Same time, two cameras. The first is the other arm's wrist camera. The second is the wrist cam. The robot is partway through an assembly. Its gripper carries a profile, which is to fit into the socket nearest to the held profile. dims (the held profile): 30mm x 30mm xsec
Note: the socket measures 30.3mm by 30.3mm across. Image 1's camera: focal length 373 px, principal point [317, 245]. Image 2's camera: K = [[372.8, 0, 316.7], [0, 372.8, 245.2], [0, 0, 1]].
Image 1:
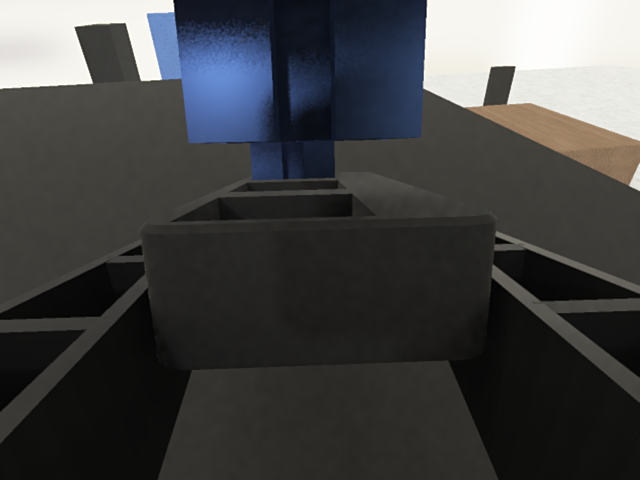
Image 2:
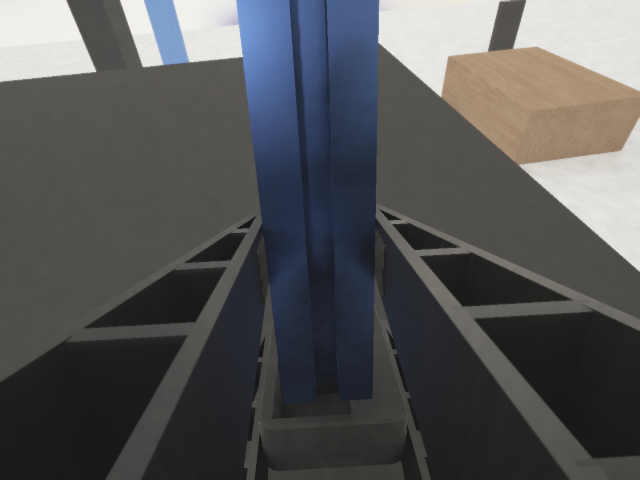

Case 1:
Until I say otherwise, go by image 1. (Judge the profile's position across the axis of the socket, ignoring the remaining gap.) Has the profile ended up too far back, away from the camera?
No
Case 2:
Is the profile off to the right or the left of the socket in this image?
The right
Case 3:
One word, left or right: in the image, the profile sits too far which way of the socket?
right
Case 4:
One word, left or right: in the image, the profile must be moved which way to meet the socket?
left
